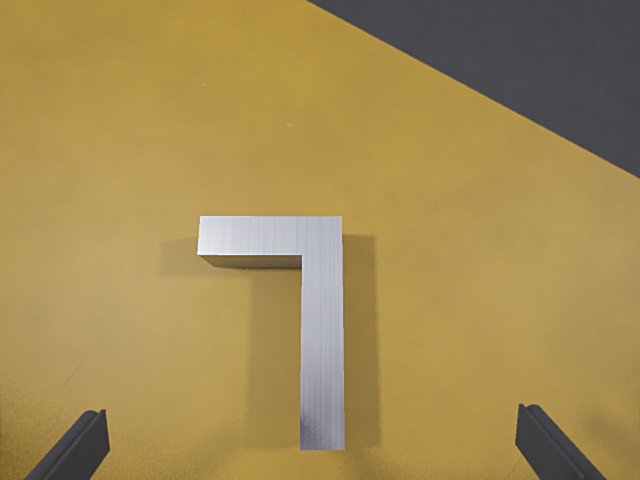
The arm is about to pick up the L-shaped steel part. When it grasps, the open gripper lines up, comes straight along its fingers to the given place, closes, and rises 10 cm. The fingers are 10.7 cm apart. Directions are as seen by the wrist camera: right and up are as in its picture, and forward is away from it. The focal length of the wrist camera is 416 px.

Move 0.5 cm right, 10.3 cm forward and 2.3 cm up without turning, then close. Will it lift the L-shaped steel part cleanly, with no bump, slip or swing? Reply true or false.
true

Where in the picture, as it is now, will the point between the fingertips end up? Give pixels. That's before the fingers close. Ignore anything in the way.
[326, 291]

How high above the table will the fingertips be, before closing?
1.3 cm

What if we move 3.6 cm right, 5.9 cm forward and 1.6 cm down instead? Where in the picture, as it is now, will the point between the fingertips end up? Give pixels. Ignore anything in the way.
[406, 399]

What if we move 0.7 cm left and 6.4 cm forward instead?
[300, 357]

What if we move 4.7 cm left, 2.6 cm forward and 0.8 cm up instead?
[170, 364]
